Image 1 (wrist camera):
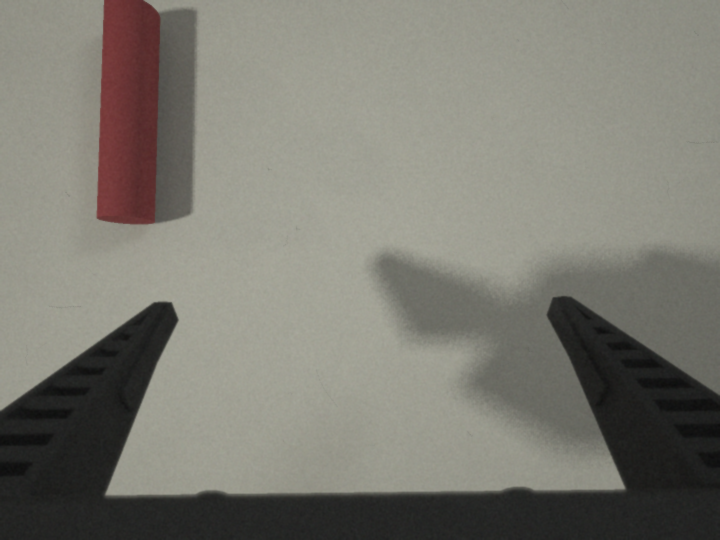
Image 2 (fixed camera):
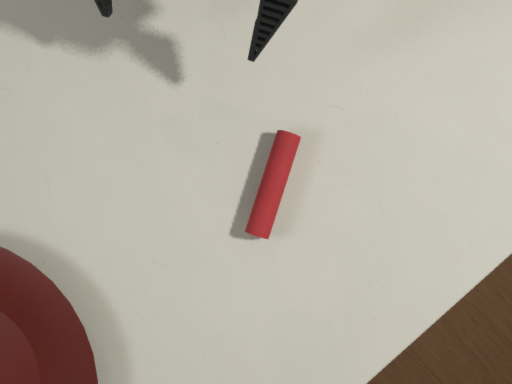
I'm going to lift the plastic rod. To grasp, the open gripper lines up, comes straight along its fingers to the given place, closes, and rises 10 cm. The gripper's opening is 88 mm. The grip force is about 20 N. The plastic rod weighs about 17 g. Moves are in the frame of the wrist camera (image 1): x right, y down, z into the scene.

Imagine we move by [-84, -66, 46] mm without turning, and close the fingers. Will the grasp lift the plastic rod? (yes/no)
yes

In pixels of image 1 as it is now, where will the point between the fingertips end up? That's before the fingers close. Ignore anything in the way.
[121, 107]

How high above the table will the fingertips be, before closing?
14 mm

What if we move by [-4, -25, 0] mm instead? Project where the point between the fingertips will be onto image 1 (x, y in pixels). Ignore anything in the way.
[343, 201]

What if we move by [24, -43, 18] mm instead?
[448, 147]

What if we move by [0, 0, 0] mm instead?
[362, 309]

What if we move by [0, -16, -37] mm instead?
[363, 219]

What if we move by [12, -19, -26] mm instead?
[433, 210]

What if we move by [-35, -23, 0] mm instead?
[213, 210]

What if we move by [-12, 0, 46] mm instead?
[328, 295]

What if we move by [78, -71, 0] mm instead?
[691, 9]
